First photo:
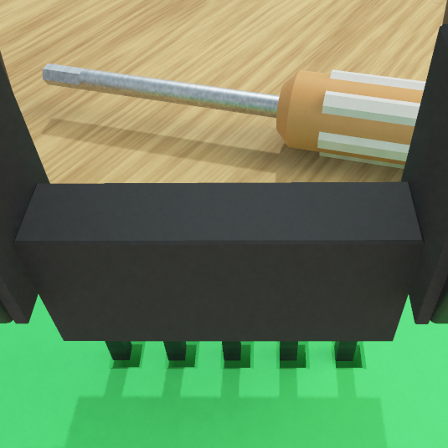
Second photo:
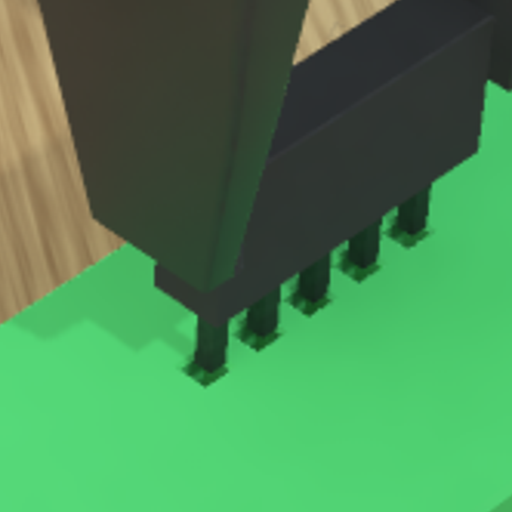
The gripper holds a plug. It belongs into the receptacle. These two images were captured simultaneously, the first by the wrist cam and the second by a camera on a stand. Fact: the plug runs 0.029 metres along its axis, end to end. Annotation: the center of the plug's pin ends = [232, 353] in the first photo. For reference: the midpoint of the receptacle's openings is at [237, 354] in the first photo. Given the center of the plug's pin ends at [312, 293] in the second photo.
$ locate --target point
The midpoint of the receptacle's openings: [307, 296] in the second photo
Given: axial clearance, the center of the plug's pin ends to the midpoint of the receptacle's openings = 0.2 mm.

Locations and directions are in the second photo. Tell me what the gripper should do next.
It's lined up and straight, so slide it straight in.
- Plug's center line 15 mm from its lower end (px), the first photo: [226, 292]
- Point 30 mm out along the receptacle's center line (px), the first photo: [225, 208]
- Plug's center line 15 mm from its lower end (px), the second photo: [322, 187]
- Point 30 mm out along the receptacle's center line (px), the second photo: [326, 79]
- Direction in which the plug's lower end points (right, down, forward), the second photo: [-0.03, 0.70, 0.71]
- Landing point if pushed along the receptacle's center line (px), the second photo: [312, 294]
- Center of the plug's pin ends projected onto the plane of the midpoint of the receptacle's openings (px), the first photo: [232, 353]
